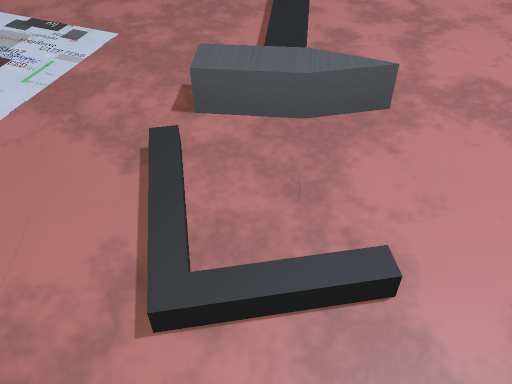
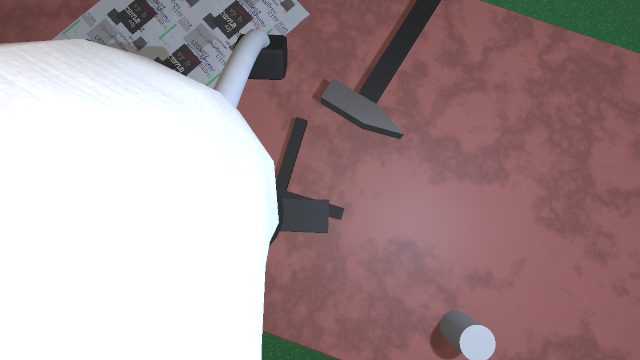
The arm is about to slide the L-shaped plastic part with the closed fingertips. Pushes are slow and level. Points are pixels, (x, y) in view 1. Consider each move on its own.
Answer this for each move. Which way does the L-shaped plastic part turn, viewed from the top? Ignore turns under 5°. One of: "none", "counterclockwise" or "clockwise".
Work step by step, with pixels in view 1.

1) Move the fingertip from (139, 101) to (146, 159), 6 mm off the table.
Center of mass: (215, 238)
Looking along the push, its line passes 25 mm right of the center of mass.
The fingertip meets that side 55° from head-on, so it slides along it, and the force ends up near the center of mass.
Answer: none

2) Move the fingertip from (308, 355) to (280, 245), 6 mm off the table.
Center of mass: (215, 238)
Looking along the push, its line passes 26 mm right of the center of mass.
Pushing on the right turns it counterclockwise.
Answer: counterclockwise
